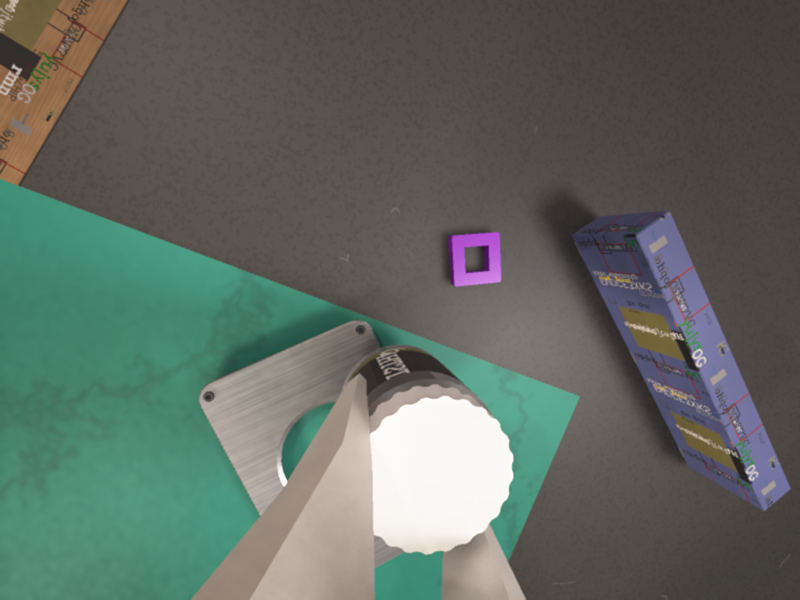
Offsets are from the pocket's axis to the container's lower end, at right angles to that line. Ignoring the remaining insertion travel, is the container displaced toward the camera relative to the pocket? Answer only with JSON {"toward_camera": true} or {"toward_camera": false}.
{"toward_camera": true}
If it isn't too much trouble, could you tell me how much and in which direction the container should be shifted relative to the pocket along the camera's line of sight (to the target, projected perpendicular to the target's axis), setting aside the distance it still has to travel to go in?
23.4 mm away from the camera
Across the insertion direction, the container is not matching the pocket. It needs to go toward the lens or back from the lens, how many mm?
Back from the lens, 23.4 mm.
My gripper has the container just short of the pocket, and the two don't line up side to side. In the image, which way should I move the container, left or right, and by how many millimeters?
Left, 34.7 mm
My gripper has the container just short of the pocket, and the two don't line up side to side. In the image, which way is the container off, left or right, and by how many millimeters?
Right, 34.7 mm
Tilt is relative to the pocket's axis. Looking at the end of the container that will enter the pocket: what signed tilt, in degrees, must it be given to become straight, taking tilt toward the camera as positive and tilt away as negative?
2°
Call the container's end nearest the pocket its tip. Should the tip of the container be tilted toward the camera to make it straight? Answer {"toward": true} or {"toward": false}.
{"toward": true}
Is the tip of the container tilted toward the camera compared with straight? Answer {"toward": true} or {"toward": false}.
{"toward": false}
